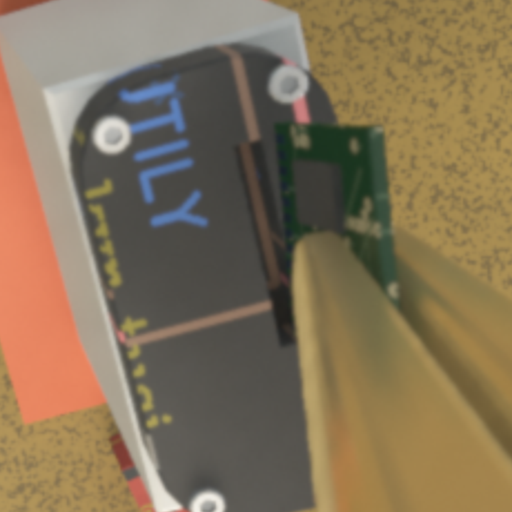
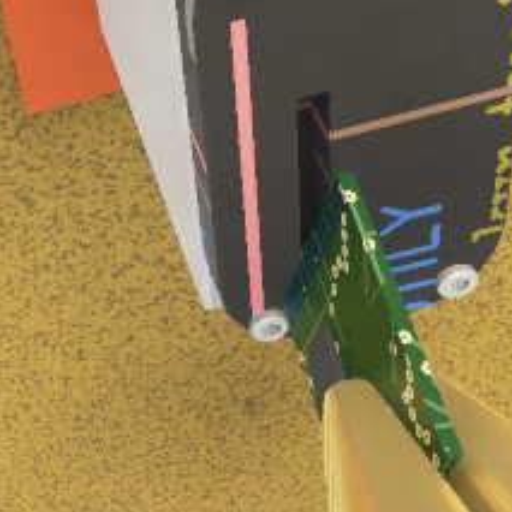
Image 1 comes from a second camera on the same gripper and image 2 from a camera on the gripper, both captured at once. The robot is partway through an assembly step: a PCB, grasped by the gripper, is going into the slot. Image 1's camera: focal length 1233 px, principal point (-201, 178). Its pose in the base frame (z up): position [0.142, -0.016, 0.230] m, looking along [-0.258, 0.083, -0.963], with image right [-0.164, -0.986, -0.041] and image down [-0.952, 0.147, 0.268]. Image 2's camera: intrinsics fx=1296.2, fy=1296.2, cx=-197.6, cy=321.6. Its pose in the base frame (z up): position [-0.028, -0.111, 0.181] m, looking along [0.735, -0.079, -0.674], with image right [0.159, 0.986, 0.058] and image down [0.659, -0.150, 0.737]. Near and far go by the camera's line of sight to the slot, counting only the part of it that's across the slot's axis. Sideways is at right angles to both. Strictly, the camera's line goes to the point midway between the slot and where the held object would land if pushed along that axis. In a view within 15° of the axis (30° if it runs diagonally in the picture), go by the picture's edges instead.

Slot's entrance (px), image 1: (271, 245)
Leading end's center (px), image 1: (289, 228)
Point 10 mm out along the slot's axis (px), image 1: (297, 270)
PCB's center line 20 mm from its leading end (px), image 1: (344, 245)
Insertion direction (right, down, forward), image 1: [0.04, -0.27, 0.96]
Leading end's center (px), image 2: (313, 242)
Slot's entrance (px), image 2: (315, 193)
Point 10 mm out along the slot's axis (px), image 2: (345, 254)
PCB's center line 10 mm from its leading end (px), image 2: (340, 317)
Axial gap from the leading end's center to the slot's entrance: 0.4 cm
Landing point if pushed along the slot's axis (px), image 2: (301, 217)
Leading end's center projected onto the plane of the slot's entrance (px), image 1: (278, 218)
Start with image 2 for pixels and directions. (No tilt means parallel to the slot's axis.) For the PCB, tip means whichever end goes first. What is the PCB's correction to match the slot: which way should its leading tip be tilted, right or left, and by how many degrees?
Left, 4 degrees
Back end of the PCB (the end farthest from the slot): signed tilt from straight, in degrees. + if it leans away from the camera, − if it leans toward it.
12°
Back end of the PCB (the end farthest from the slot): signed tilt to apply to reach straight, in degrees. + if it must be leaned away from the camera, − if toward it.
-12°
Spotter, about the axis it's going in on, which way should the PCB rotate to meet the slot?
Counterclockwise
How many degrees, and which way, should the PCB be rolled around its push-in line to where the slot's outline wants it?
10° counterclockwise.
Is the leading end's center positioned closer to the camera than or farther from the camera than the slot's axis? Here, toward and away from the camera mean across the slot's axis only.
Farther
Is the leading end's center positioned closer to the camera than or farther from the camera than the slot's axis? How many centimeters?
0.3 cm farther
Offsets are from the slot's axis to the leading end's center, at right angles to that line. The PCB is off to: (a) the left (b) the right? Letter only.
a
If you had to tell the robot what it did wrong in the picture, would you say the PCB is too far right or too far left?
I'd say it's too far left.
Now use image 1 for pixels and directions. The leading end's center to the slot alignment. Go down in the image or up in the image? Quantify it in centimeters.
0.4 cm down
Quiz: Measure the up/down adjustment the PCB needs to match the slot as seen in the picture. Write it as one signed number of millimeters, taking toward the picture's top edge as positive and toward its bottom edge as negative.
-4 mm
